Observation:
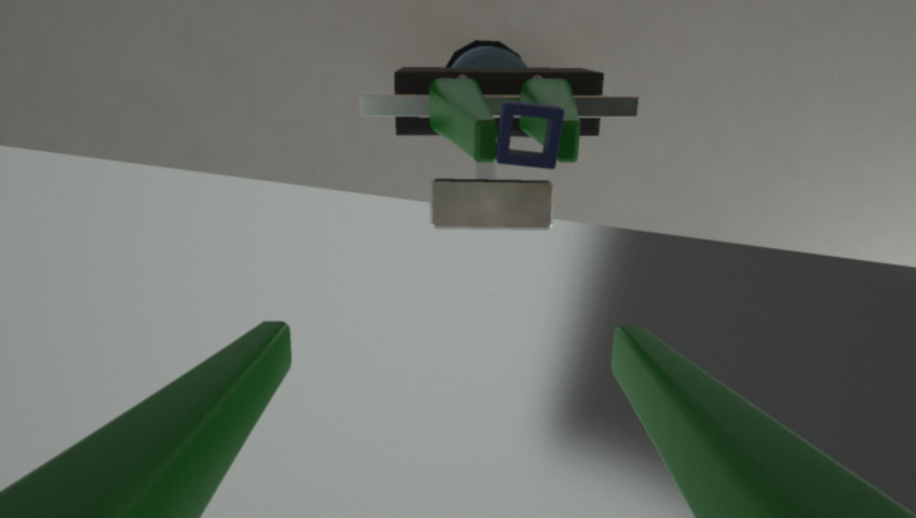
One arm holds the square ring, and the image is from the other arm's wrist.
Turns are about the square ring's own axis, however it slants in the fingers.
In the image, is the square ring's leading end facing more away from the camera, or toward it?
Toward

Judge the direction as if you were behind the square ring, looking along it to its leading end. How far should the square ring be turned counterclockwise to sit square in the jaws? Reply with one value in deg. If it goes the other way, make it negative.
-6

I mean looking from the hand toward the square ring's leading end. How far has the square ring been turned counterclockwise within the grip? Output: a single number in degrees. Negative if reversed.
6

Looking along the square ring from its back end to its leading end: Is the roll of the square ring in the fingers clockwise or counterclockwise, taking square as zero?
Counterclockwise

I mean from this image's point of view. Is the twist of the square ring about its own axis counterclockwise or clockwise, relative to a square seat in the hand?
Clockwise
